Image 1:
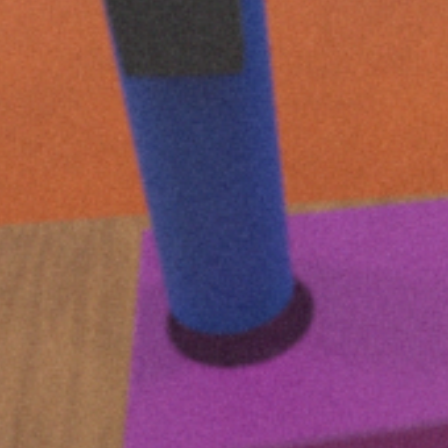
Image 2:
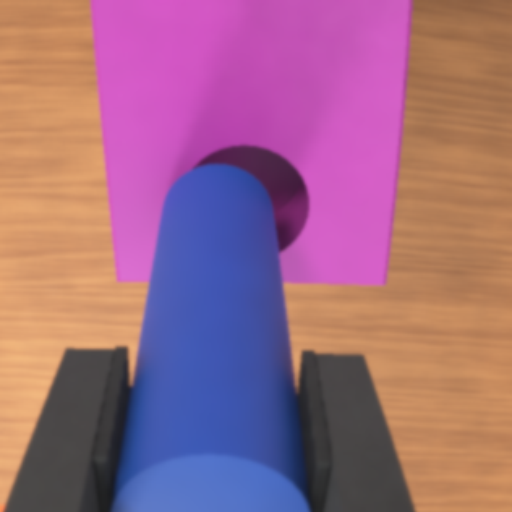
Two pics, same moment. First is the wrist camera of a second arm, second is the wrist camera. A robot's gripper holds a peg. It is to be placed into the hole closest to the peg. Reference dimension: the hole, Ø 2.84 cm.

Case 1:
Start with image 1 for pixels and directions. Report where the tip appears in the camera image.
[231, 288]
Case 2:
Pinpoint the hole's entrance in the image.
[241, 314]
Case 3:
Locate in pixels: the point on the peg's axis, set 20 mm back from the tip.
[219, 213]
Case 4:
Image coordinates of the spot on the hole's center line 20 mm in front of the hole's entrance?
[227, 237]
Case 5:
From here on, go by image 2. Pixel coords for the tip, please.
[217, 215]
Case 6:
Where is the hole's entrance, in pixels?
[244, 205]
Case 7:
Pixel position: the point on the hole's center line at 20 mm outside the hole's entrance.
[243, 248]
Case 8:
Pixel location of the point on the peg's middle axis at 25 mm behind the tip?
[216, 270]
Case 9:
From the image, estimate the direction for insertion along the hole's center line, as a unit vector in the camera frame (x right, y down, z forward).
[0.07, -0.63, 0.77]
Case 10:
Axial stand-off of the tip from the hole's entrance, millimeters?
2 mm
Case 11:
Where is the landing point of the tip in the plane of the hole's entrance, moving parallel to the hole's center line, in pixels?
[217, 212]
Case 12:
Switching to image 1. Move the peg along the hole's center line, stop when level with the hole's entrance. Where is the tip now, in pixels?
[232, 294]
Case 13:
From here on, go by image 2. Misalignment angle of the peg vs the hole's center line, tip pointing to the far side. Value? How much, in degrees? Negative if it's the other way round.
+1.2
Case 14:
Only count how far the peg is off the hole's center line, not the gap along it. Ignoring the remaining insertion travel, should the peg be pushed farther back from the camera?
No.
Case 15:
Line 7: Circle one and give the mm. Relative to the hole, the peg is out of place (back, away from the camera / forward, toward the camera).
Back, away from the camera, 2 mm
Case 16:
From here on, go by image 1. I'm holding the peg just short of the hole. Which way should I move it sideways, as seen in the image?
Right.
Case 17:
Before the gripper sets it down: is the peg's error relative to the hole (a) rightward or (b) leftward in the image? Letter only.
b
